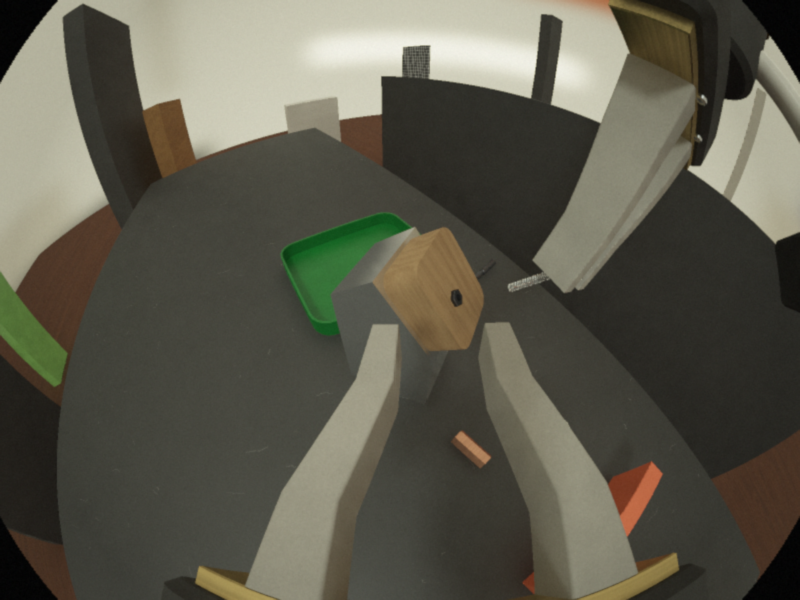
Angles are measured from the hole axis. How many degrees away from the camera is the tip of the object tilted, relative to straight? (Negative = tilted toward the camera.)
11.6°
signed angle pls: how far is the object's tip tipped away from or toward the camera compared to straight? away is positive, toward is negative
+11.6°
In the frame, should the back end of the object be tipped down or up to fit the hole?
down
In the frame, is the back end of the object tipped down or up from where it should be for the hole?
up
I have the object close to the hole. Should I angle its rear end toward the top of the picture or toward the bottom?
Bottom
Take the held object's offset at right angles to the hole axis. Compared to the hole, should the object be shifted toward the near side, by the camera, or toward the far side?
Toward the far side, 13 mm.
